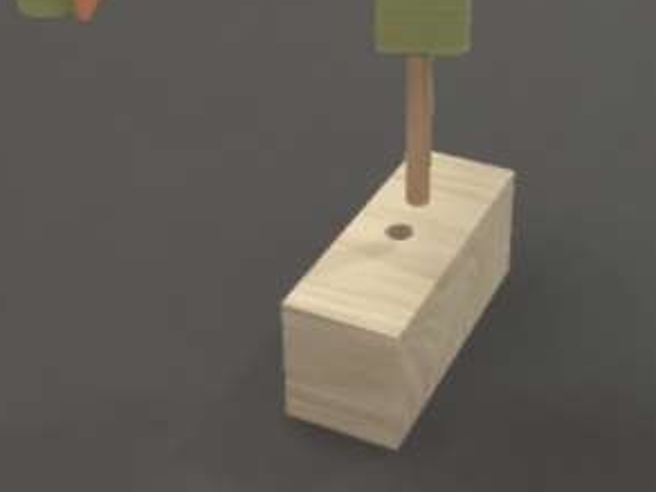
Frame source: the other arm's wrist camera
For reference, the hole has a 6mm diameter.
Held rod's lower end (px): [417, 202]
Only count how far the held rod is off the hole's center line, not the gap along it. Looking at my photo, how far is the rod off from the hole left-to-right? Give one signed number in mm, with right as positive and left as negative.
+3.8 mm
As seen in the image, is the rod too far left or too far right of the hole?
Too far right
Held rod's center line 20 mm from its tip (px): [419, 116]
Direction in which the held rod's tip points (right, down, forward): [-0.03, 0.92, 0.39]
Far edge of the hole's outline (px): [399, 223]
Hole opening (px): [399, 231]
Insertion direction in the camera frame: [-0.03, 0.89, 0.45]
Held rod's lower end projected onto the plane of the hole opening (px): [417, 236]
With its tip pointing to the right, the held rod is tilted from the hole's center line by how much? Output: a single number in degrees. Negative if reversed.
0
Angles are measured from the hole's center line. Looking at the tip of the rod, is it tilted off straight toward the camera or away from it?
Toward
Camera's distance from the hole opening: 26.4 cm
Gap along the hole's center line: 8.7 mm
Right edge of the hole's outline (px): [413, 231]
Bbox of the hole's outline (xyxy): [385, 223, 413, 239]
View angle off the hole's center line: 55°
